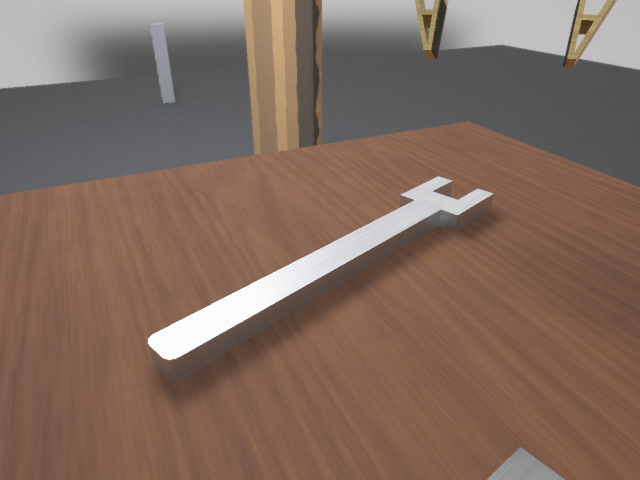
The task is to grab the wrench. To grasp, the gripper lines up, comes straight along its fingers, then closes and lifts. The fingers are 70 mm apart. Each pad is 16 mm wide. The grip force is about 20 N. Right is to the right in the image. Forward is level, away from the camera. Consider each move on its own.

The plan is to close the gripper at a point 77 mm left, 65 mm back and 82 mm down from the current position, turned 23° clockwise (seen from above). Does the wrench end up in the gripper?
Yes.

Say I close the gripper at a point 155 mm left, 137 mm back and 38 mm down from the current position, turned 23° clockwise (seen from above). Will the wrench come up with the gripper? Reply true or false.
false

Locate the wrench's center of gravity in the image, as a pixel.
[364, 247]

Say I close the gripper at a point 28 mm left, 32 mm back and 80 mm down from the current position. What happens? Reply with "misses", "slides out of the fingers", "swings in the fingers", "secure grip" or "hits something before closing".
slides out of the fingers

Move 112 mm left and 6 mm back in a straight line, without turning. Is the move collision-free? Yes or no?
Yes

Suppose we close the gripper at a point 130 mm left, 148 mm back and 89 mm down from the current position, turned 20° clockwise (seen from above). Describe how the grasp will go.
A finger hits the table on the way in.

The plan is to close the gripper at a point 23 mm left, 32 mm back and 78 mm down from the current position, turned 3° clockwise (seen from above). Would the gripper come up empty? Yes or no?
Yes

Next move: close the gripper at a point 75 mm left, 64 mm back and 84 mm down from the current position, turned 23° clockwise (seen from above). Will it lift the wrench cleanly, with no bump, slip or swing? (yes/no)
yes

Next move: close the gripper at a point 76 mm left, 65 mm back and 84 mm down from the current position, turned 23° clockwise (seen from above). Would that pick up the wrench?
Yes.

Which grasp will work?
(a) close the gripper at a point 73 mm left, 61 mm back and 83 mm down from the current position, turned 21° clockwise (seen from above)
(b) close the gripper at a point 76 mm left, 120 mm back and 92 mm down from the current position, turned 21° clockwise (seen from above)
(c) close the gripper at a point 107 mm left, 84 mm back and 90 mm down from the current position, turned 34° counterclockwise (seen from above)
(a)

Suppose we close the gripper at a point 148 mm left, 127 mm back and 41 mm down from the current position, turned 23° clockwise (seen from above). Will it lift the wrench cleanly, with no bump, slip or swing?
No.
